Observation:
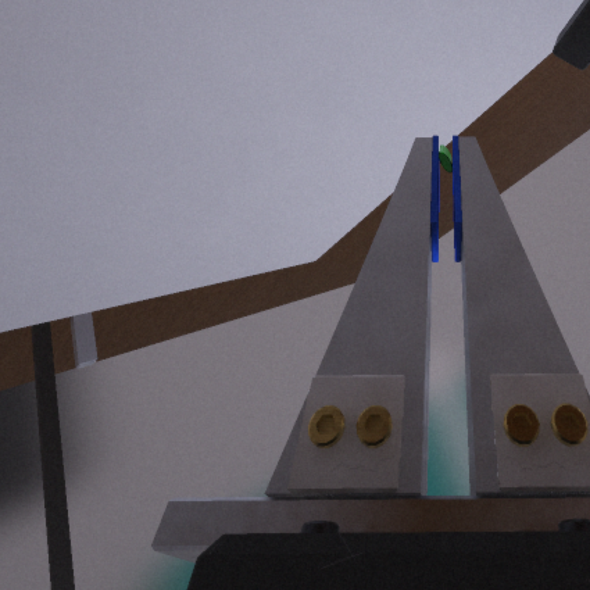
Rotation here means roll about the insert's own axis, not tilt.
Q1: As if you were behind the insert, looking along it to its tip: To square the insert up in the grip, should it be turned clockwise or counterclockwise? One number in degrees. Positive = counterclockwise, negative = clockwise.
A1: -29.2
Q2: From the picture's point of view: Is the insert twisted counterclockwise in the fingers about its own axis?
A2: yes
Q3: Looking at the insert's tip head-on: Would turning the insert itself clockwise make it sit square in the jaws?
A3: no
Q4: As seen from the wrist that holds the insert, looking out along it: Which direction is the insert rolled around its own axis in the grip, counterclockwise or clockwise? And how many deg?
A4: counterclockwise, 29.2°
